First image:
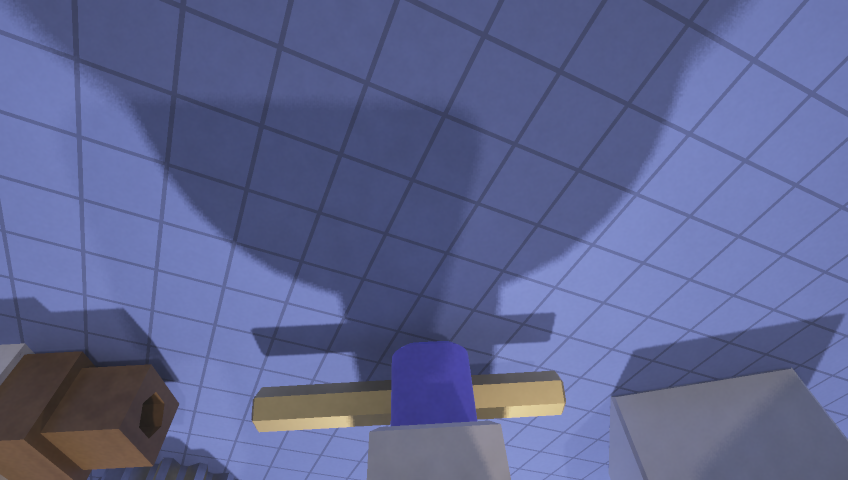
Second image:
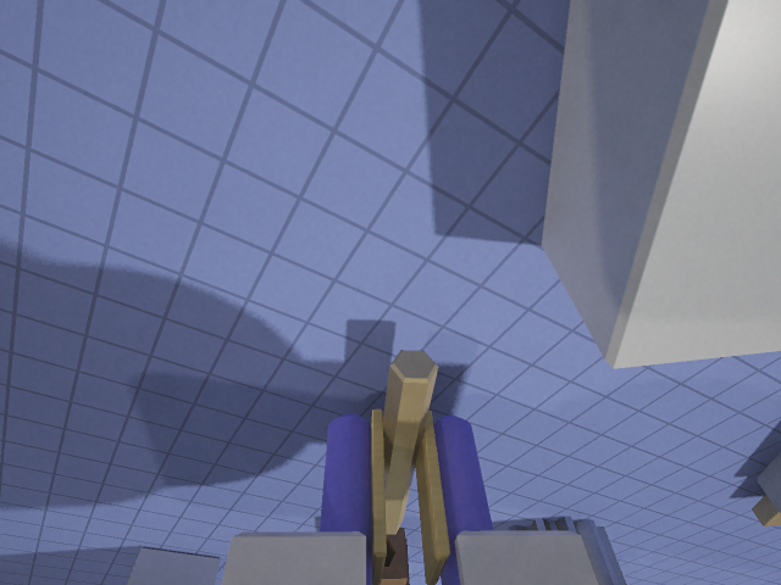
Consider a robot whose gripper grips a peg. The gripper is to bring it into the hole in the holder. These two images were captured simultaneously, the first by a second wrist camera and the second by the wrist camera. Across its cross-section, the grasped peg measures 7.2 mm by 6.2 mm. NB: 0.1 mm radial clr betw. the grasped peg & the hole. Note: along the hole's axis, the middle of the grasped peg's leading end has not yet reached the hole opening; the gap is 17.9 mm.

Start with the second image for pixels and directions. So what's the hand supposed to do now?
It's lined up and straight, so push it straight in.

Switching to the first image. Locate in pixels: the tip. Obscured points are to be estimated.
(257, 409)

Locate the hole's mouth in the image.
(152, 414)

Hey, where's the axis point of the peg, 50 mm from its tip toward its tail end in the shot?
(551, 392)

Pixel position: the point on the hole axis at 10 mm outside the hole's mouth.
(211, 411)

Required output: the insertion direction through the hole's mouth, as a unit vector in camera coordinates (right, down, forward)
[-1.00, 0.05, 0.00]

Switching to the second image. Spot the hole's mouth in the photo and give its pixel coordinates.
(380, 552)

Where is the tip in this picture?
(386, 520)

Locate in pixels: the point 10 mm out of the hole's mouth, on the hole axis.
(383, 535)

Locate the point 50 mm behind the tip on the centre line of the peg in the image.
(413, 370)

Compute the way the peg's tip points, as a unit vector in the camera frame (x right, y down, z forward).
[-0.08, 0.77, 0.63]

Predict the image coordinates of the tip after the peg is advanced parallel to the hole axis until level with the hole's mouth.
(381, 552)

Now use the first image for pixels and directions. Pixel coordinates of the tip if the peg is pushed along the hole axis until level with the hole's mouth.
(152, 415)
